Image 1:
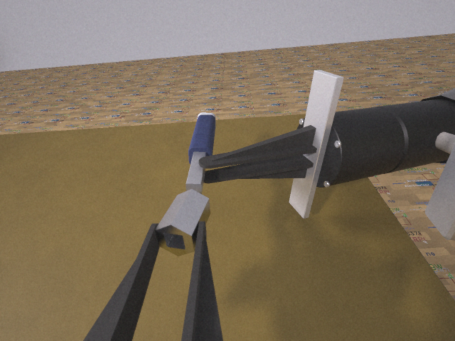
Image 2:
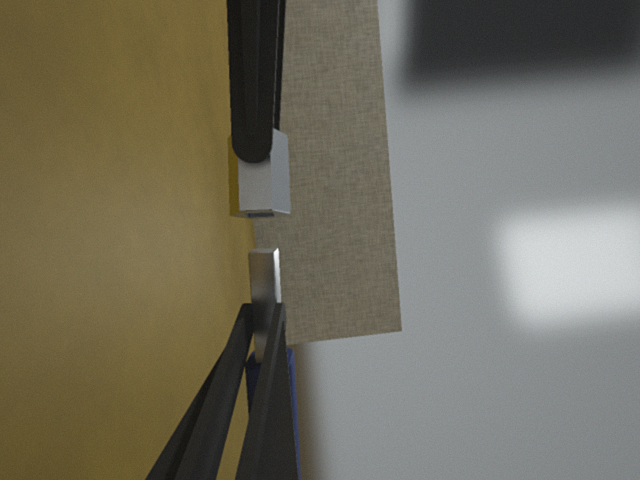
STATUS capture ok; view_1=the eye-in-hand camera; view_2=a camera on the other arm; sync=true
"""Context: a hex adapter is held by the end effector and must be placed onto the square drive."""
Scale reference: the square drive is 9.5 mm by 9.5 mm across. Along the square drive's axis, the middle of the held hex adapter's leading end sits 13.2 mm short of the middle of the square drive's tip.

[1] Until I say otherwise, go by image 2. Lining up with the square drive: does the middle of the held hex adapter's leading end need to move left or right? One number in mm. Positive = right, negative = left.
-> 0.3
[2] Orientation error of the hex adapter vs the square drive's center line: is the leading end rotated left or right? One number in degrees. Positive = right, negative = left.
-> -2
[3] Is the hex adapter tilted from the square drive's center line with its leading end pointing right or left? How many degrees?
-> Left, 2 deg
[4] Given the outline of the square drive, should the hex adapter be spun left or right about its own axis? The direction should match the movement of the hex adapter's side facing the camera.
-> Left
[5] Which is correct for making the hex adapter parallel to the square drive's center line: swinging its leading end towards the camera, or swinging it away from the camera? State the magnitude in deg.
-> Away, 13 deg
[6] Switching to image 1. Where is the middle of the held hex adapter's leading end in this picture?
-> (194, 203)
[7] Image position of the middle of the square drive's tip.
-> (193, 190)
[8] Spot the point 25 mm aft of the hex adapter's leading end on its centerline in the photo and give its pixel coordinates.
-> (177, 235)
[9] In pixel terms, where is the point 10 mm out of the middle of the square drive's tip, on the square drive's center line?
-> (191, 200)
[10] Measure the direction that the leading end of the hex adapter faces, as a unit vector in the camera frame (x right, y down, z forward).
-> [0.23, -0.53, 0.82]
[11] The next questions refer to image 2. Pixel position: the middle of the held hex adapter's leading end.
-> (260, 214)
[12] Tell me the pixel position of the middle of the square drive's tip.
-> (263, 250)
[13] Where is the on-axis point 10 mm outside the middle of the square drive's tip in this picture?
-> (261, 223)
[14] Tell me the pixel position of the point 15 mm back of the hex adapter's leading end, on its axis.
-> (258, 173)
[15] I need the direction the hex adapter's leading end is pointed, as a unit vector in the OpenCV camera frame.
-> [0.05, 1.00, -0.08]
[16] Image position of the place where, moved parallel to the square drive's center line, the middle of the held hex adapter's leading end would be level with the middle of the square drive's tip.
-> (262, 251)
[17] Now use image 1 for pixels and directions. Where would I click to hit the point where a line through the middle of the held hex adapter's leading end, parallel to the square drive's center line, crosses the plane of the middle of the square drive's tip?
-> (196, 190)
